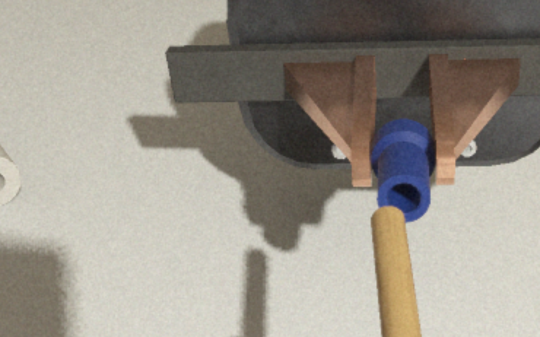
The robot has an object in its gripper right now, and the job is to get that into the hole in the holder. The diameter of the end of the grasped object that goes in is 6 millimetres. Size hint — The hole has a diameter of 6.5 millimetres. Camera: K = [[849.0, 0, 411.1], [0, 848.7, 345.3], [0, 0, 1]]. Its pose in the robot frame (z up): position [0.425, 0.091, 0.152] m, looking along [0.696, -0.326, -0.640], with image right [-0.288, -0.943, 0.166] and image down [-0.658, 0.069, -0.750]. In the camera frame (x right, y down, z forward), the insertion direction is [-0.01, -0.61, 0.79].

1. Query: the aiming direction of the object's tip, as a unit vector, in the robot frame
[0.98, -0.20, 0.04]
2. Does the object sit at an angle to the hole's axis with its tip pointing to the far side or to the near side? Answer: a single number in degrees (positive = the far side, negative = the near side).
-6
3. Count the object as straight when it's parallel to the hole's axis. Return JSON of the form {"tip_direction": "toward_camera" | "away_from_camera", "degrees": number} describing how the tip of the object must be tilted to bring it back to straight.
{"tip_direction": "away_from_camera", "degrees": 6}
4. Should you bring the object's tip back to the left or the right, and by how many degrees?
The right, 5°
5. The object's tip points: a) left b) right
a
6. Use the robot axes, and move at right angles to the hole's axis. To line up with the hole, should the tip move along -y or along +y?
-y
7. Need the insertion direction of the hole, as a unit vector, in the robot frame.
[0.96, -0.29, -0.05]
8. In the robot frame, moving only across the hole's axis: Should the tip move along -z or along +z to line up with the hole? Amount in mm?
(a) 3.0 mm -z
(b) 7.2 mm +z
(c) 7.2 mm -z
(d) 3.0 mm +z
a
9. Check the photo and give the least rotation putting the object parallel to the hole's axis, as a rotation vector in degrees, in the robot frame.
[1, 5, -5]
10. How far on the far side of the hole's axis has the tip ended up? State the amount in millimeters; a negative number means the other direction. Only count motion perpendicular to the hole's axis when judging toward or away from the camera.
-3.5
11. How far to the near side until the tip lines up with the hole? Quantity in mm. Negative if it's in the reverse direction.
-3.5
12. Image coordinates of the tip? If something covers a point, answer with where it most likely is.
(387, 218)
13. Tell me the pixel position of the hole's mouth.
(403, 199)
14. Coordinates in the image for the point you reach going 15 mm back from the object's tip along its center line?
(393, 271)
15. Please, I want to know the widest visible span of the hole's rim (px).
34
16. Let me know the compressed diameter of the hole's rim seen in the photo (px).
30
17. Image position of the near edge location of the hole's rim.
(404, 184)
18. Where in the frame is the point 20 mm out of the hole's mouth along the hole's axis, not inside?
(404, 254)
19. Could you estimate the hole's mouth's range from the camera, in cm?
16.5 cm
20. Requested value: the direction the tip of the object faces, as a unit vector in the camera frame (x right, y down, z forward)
[-0.09, -0.69, 0.72]
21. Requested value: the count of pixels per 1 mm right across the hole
5.2
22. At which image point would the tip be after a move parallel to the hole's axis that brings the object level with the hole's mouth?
(388, 182)
